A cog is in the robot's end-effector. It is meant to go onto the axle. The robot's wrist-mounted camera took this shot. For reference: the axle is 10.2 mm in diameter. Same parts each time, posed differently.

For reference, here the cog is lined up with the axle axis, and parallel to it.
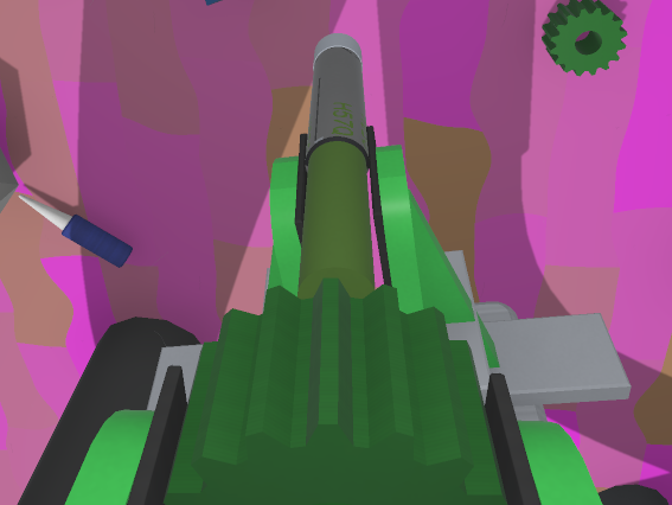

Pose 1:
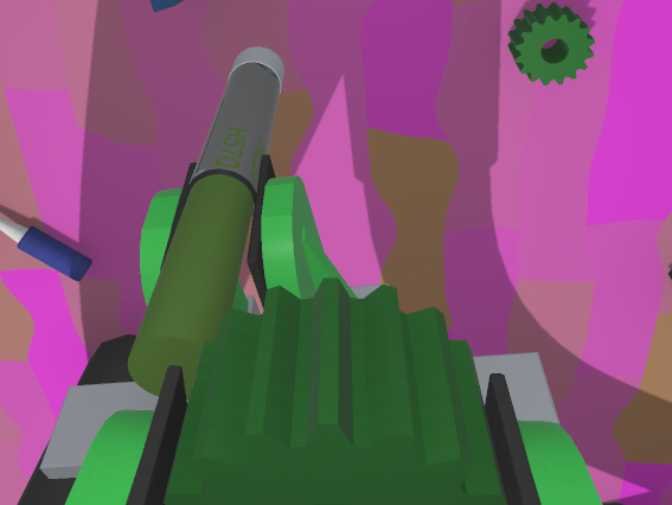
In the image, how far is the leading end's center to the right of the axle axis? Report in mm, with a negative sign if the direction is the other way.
18

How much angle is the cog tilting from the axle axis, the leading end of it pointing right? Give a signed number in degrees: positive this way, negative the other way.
0

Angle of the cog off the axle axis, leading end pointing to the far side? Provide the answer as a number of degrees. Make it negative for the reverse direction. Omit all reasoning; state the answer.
0
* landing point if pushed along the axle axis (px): [336, 382]
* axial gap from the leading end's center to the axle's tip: 0 mm

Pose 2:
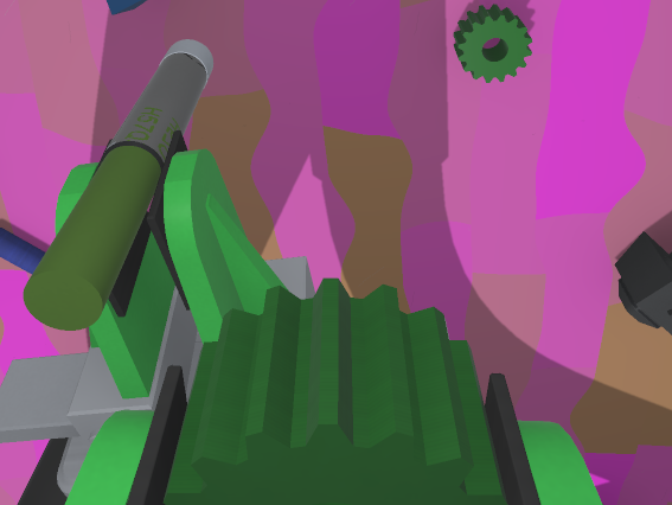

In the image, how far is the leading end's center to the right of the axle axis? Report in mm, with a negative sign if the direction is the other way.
34

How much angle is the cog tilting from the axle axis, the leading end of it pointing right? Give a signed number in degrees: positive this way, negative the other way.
1

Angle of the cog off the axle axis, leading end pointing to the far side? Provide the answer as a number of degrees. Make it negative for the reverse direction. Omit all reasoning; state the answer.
-1
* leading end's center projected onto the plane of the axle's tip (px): [334, 307]
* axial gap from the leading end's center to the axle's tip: 11 mm

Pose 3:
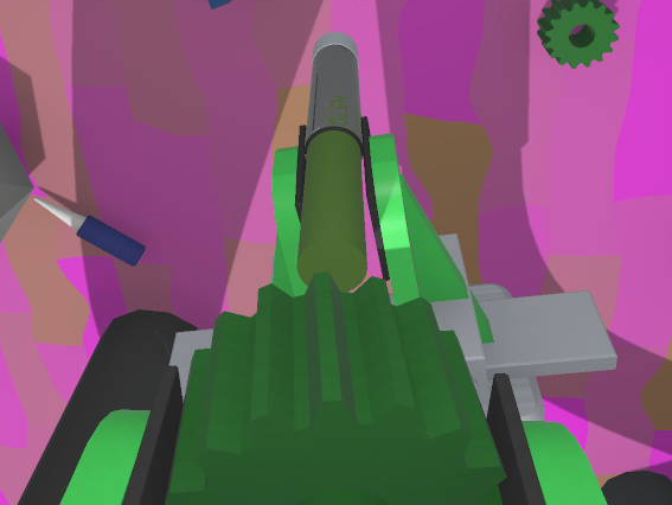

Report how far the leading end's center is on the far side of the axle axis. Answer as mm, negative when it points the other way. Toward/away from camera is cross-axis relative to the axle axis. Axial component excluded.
-2

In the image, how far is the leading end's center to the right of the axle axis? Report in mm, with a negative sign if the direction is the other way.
0

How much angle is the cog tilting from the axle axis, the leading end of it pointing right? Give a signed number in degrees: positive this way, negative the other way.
-5

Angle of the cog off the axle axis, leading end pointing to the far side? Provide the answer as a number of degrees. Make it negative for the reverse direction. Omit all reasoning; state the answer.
5
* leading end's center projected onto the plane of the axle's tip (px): [330, 256]
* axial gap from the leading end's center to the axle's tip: 21 mm

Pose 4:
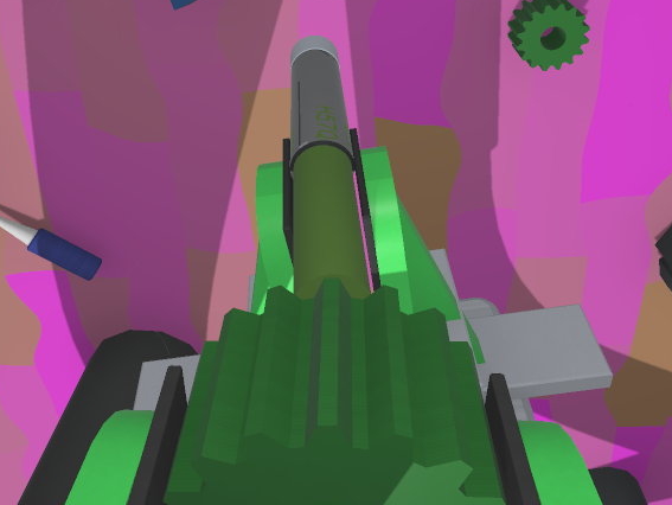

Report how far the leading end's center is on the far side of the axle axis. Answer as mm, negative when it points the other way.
0

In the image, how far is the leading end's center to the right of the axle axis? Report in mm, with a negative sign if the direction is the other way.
0

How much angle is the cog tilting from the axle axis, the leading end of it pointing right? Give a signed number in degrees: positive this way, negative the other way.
4

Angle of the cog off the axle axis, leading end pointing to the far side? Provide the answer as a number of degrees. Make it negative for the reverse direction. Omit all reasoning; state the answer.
0
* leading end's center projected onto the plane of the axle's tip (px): [331, 304]
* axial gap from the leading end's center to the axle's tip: 11 mm

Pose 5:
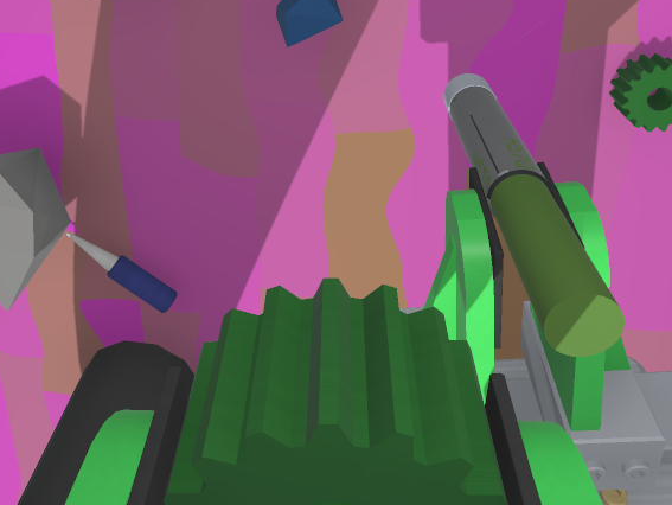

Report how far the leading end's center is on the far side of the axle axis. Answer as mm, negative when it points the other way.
-10

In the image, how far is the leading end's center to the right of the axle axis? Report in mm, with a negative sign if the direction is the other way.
-30

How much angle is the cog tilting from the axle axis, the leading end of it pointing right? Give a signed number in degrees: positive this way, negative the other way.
1

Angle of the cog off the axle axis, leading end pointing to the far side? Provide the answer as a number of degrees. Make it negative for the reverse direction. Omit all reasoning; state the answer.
-5
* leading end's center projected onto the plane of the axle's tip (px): [337, 307]
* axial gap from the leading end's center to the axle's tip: 12 mm

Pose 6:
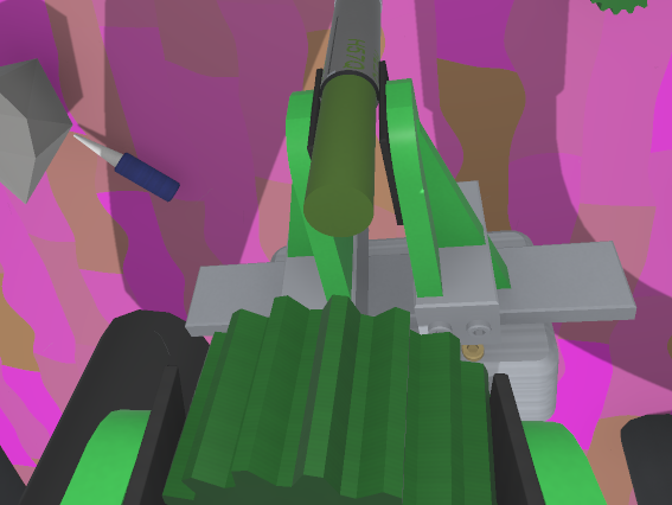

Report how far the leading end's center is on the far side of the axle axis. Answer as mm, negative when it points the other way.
1

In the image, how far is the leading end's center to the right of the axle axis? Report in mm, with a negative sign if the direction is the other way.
3

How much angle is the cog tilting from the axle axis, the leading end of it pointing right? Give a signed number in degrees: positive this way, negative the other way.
4

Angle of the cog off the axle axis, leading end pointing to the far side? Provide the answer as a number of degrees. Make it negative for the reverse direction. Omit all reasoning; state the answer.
-6
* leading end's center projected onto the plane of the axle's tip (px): [355, 220]
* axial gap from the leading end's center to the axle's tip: 25 mm

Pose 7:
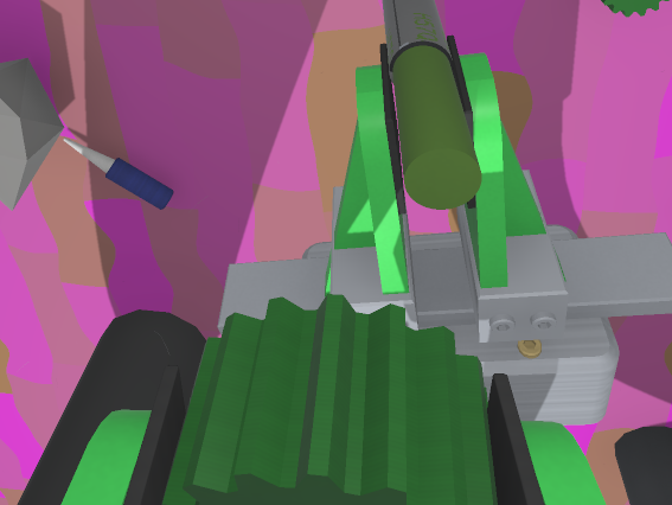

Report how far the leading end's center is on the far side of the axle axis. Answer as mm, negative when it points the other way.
9

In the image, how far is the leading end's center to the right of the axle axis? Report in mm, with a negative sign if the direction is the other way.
-14

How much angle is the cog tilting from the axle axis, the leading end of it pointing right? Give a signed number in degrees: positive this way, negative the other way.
4

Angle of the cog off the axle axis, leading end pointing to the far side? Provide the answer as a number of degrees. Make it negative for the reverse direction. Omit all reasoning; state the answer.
-6
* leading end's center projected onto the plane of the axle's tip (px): [345, 236]
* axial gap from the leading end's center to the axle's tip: 22 mm
